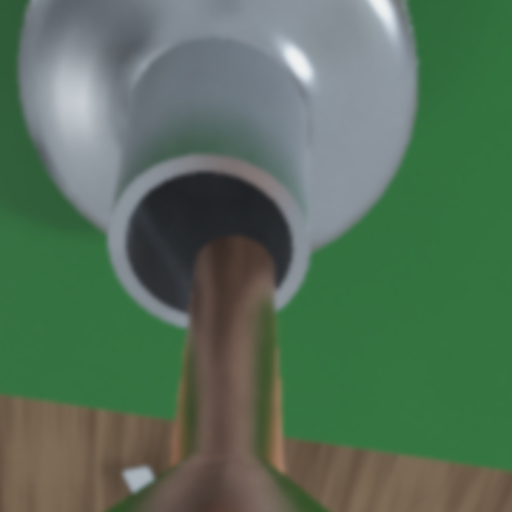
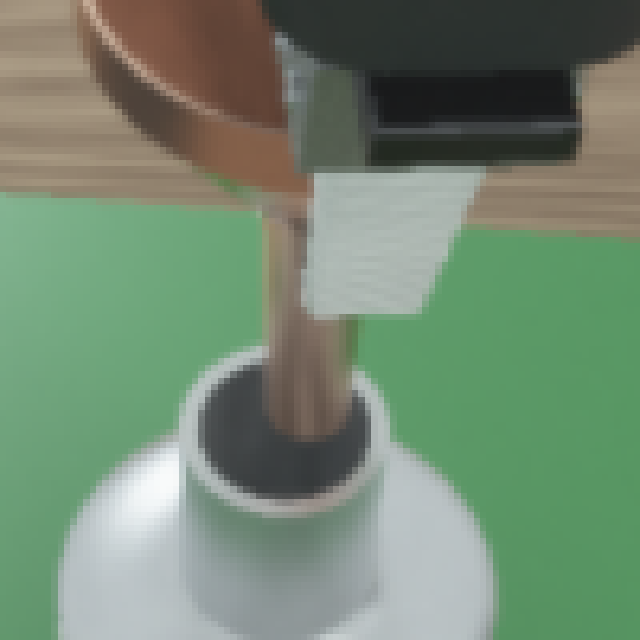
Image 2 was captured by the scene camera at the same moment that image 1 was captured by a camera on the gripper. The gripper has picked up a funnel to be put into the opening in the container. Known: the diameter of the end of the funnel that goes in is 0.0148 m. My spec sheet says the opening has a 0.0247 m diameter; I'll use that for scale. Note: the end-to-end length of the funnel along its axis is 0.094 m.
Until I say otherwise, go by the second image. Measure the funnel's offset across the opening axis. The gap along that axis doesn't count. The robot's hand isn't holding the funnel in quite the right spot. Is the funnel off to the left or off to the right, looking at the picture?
It's off to the right.
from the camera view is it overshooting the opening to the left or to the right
to the right
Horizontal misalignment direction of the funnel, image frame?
right
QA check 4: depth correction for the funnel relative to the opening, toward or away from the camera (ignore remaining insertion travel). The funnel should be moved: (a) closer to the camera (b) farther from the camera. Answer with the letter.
a
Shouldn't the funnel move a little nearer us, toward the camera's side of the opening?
Yes
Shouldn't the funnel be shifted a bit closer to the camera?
Yes
